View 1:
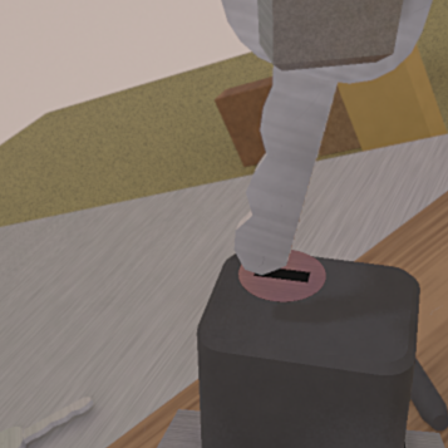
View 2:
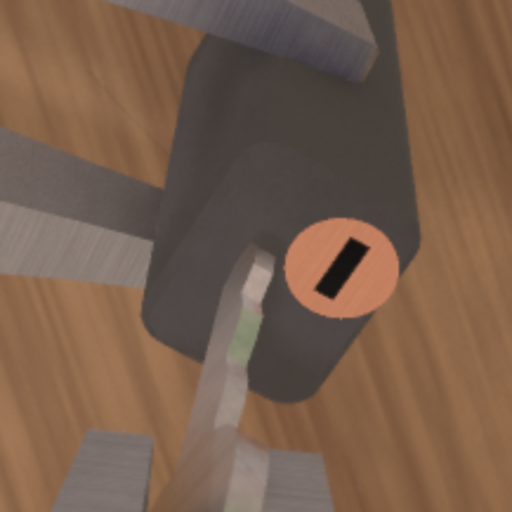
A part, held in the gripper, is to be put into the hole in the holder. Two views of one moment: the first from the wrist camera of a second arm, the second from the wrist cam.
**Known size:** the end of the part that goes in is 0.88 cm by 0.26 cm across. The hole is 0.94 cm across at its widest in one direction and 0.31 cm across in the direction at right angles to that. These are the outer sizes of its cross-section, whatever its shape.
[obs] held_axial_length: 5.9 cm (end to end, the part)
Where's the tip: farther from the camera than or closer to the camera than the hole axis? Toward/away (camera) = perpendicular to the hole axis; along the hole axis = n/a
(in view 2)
Closer
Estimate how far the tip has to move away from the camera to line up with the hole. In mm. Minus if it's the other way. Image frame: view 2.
8.4
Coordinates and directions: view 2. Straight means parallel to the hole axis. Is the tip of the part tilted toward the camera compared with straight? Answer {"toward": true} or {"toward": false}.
{"toward": true}
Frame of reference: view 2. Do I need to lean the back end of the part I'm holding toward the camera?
Yes.
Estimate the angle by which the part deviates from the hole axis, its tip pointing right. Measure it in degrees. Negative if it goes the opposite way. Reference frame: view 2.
6.8
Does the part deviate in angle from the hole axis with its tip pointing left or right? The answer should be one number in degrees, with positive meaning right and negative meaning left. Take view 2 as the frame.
6.8
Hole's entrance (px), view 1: (282, 274)
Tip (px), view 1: (255, 267)
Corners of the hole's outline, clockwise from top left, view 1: (257, 265), (310, 272), (308, 283), (253, 276)
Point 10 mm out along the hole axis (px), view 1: (283, 225)
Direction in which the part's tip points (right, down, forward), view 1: [-0.20, 0.82, 0.54]
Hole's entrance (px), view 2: (341, 268)
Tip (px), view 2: (254, 254)
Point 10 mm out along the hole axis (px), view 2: (343, 311)
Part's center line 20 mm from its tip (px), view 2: (226, 371)
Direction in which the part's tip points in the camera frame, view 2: [0.18, -0.48, 0.86]
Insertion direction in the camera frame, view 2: [0.06, -0.34, 0.94]
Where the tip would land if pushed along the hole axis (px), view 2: (257, 208)
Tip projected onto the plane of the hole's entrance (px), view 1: (255, 324)
